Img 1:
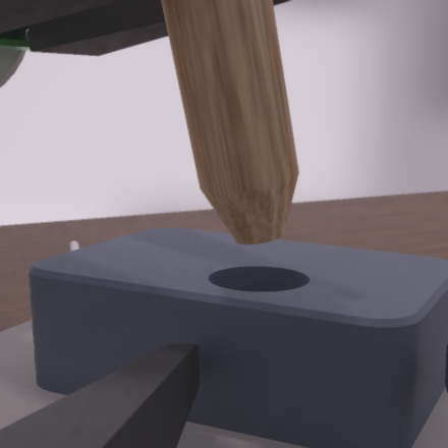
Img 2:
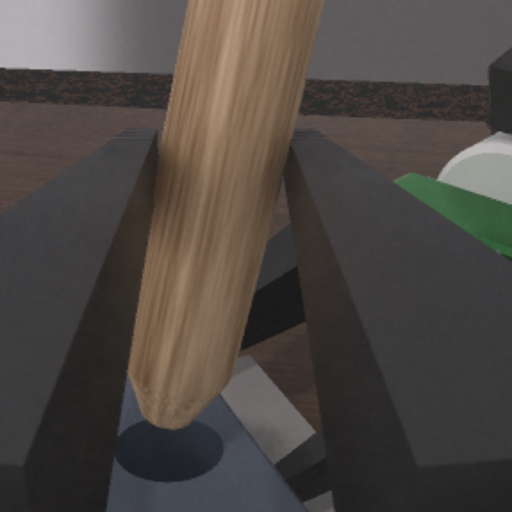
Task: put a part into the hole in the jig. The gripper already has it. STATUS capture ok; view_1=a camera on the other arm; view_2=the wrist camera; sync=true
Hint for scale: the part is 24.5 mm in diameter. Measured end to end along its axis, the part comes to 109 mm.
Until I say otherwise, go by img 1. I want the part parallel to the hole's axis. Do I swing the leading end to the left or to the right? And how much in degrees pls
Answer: left, 11 degrees
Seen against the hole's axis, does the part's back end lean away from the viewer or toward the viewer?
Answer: toward
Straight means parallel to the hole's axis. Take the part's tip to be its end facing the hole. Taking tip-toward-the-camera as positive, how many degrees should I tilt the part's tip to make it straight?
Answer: 5 degrees
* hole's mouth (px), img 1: (259, 278)
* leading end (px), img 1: (260, 236)
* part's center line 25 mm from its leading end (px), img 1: (242, 137)
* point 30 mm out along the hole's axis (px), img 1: (261, 159)
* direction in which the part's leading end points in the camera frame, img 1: [0.14, 0.92, 0.36]
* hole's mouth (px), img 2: (168, 447)
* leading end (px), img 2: (167, 411)
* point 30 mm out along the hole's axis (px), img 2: (165, 341)
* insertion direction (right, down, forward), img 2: [0.00, 0.98, 0.21]
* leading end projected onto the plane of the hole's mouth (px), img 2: (168, 447)
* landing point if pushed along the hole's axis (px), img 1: (259, 278)
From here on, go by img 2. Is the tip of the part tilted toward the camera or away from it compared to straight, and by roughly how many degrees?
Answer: Away from the camera, 5°
